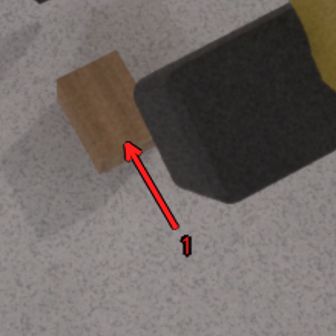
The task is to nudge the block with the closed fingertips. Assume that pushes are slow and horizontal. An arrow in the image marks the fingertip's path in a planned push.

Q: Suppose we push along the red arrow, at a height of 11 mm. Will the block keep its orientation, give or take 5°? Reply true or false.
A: true

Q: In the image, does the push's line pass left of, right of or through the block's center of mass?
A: Through it

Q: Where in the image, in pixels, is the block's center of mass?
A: (107, 113)

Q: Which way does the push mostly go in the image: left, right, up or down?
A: up

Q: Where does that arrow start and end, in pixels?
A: From (175, 227) to (127, 145)
